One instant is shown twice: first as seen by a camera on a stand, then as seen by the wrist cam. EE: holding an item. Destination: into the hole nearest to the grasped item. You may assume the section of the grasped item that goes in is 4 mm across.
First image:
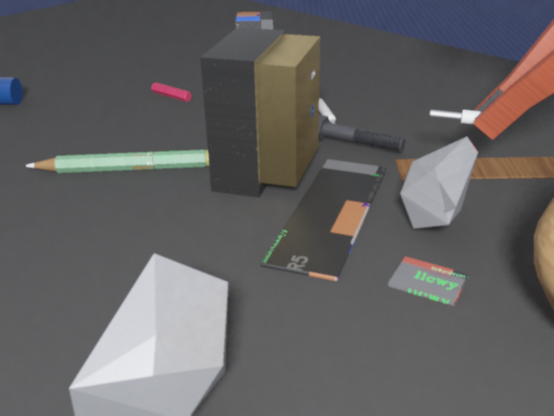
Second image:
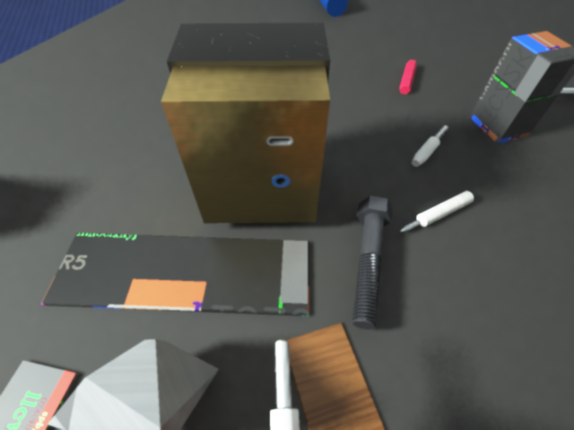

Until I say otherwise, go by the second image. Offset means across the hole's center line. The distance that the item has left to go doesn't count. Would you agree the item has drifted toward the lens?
Yes

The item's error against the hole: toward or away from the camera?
Toward

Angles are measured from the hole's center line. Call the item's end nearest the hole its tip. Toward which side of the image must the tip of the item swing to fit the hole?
Right

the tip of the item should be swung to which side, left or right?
right

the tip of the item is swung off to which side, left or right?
left
